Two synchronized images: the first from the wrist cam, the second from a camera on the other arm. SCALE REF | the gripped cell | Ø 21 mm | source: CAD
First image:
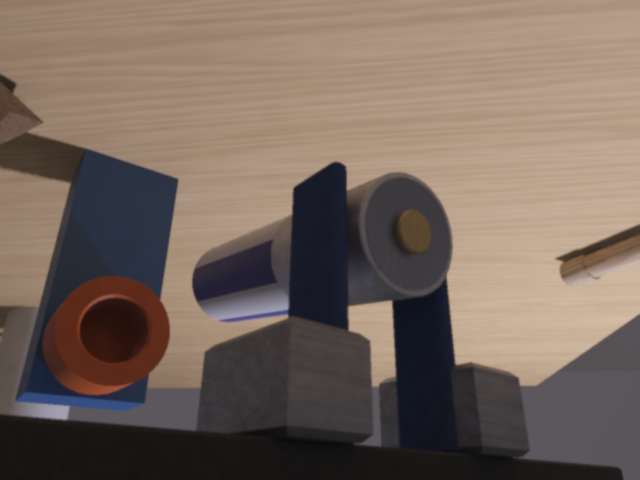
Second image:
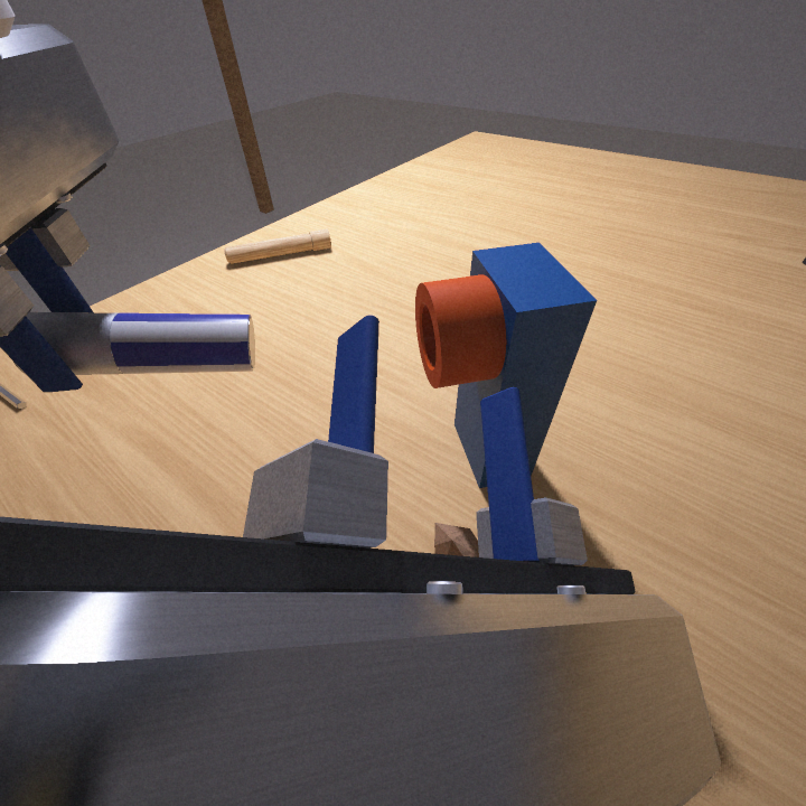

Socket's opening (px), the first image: [116, 329]
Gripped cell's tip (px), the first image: [228, 283]
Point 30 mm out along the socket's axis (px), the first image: [143, 307]
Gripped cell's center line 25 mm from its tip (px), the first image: [274, 270]
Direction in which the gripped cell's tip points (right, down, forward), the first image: [-0.57, 0.18, 0.80]
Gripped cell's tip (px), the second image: [252, 343]
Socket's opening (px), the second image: [427, 336]
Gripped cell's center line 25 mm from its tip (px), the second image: [178, 343]
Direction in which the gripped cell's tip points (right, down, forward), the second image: [0.97, -0.04, 0.24]
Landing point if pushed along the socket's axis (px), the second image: [419, 318]
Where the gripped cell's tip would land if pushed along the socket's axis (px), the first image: [150, 334]
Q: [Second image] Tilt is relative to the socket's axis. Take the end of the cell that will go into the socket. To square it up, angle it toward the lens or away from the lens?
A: Toward the lens
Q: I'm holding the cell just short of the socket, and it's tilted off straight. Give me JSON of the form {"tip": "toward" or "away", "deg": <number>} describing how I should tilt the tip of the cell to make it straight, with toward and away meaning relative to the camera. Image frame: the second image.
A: {"tip": "toward", "deg": 6}
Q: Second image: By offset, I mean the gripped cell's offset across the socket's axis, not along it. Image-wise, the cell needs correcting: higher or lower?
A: Lower
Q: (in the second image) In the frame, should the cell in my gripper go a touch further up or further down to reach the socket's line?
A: down
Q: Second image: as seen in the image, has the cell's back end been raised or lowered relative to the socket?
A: it's been raised.
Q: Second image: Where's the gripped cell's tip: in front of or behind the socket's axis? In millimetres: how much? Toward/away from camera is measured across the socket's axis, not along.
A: 10 mm behind
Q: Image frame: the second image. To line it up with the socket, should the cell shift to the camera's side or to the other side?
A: the camera's side
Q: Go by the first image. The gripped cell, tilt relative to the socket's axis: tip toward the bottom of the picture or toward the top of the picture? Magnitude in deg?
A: 10° up
